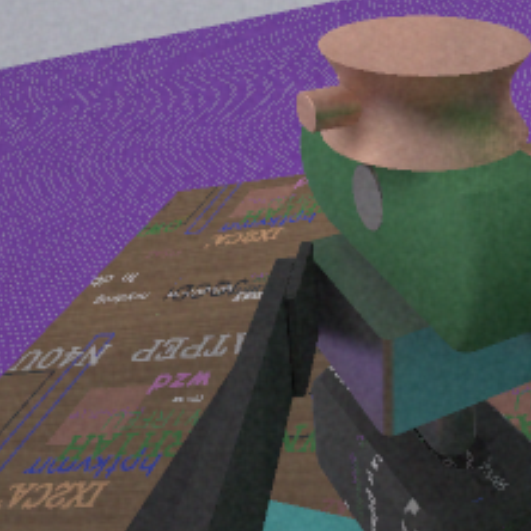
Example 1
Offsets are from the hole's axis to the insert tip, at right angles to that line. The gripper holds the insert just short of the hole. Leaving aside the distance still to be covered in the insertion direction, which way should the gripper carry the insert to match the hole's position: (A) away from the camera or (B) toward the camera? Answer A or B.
A
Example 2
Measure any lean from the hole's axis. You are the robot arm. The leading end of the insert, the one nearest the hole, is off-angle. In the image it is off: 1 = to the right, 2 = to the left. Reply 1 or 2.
2
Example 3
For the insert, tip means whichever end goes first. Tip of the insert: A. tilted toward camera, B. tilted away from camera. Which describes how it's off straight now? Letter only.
B
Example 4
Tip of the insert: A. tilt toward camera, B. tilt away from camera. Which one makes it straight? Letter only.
A
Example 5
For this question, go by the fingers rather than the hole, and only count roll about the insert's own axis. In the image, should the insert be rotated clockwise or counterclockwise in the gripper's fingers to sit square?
clockwise
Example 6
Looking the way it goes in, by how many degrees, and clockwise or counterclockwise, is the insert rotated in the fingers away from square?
It's rotated 28° counterclockwise away from square.
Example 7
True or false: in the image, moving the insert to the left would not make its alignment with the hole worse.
False
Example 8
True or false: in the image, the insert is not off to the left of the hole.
False
